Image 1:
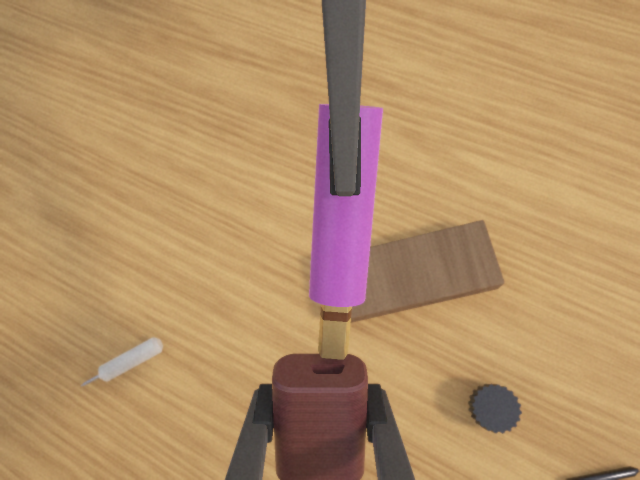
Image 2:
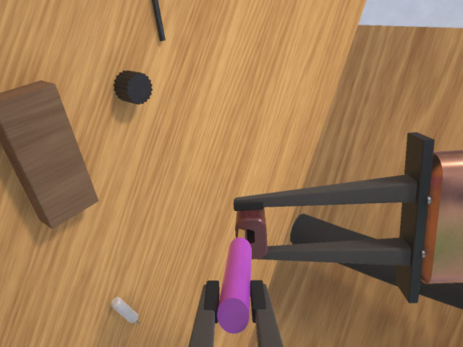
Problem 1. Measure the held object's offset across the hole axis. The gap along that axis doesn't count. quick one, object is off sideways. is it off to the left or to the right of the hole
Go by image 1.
to the right

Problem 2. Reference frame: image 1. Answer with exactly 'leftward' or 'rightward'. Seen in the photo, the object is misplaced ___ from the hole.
rightward

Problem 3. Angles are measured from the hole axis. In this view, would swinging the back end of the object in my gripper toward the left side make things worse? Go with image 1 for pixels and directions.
No

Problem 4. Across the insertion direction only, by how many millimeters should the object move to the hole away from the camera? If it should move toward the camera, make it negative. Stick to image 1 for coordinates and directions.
-5.1 mm
